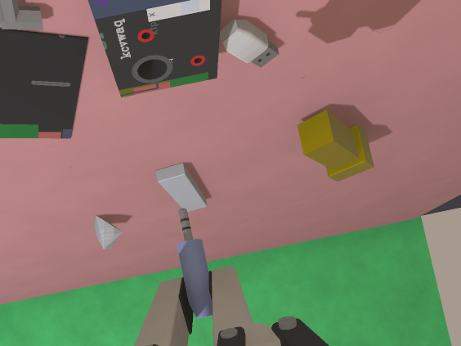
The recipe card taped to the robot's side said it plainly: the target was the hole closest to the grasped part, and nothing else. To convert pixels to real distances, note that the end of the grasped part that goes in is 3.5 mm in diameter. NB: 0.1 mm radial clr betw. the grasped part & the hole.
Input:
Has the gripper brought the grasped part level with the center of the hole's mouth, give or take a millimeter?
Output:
No

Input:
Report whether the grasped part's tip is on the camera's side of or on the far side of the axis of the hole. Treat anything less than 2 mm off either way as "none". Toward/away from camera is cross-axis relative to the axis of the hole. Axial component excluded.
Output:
none

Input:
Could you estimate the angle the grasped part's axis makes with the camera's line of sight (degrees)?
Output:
73

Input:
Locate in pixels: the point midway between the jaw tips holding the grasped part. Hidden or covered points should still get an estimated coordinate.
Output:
[201, 291]

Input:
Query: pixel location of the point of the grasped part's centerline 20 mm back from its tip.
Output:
[192, 257]

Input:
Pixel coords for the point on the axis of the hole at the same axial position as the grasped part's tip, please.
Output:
[182, 209]

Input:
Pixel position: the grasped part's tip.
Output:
[182, 209]

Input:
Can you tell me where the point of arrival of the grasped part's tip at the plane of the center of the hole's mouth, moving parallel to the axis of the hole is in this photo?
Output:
[146, 35]

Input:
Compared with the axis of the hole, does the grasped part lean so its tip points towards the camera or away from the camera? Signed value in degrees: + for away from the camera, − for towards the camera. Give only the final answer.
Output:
0

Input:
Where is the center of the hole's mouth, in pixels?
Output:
[146, 35]

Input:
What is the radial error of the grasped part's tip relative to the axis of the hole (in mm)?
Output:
0.1
